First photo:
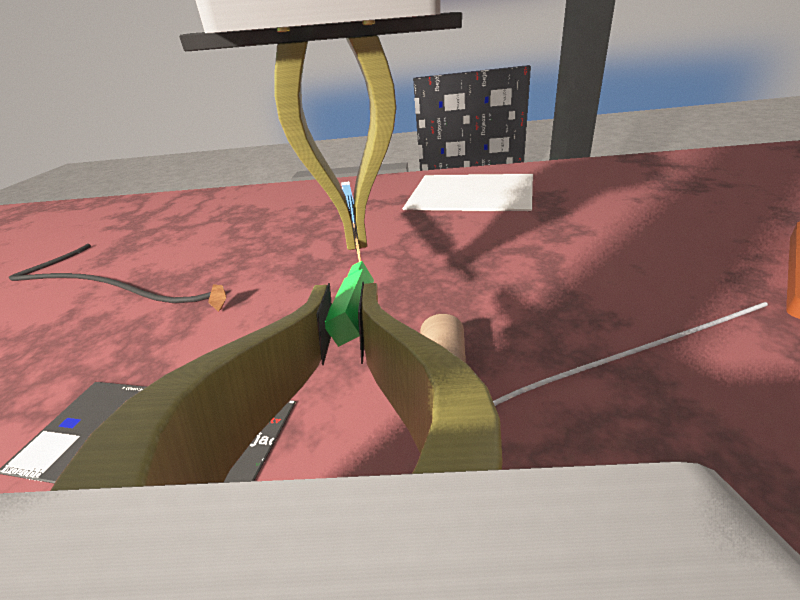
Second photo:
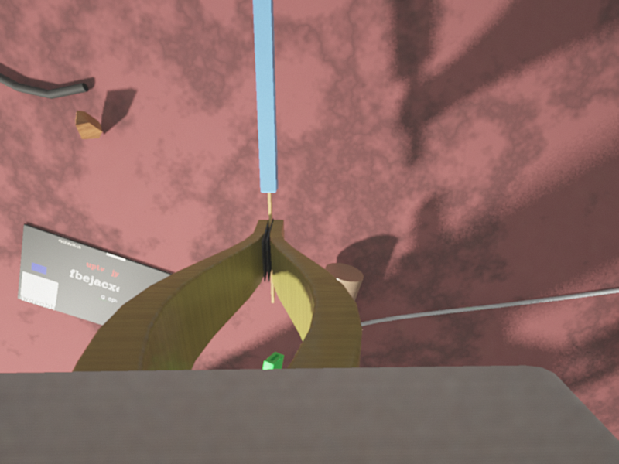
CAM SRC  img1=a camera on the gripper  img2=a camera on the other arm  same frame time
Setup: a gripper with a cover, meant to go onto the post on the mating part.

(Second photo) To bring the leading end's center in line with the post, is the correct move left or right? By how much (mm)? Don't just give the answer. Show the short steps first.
Leading end at (274, 357), post at (273, 299)
Gap along the axis ≈ 29.2 mm
Pushed straight on, it lands at (272, 304)
Its miss has a component of 0.9 px left
Scale that way ≈ 2.09 px/mm
Offset = 0.9 / 2.09 = 0.4 mm
Answer: 0.4 mm right

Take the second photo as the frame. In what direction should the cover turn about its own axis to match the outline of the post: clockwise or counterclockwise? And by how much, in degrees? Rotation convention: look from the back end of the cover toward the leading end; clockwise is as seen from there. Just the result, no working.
24 deg clockwise

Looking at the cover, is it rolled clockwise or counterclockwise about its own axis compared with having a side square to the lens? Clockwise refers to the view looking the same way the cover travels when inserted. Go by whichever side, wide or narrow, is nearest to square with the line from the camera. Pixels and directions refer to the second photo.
counterclockwise

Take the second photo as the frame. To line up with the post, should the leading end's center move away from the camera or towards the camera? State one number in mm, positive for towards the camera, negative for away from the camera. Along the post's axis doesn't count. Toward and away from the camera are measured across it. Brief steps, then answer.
The second photo: leading end at (274, 357), post at (273, 299)
The first photo: leading end at (363, 273), post at (359, 258)
Let g be the gap along the axis, d the offset away from the second photo's camera, and s the offset to the right in the second photo
s ≈ -0.4 mm
In the second photo it looks 28.2 mm out along the axis: 0.89 g - 0.45 d = 28.2
In the first photo it looks 6.8 mm out along the axis: 0.38 g + 0.91 d + 0.14 s = 6.8
Solving: g = 29.3 mm, d = -4.7 mm
Answer: -4.7

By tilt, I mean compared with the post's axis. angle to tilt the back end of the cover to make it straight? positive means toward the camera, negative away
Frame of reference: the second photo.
-6°

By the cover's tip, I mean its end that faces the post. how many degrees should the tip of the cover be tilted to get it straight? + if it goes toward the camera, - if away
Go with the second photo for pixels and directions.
+6°

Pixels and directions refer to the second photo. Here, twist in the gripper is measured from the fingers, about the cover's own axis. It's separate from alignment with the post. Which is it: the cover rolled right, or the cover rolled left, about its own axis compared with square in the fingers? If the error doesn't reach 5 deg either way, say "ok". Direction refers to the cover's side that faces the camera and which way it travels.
left

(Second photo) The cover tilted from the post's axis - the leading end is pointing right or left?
right
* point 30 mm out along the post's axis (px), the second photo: (275, 353)
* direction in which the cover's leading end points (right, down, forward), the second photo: [0.18, -0.98, -0.12]
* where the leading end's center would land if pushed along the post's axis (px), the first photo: (358, 250)

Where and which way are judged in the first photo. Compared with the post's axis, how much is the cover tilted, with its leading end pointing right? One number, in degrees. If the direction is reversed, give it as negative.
10

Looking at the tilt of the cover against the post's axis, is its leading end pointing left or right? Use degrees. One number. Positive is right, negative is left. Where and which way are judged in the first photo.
10

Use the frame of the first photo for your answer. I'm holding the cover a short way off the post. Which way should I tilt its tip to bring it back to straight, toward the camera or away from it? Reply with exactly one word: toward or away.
toward
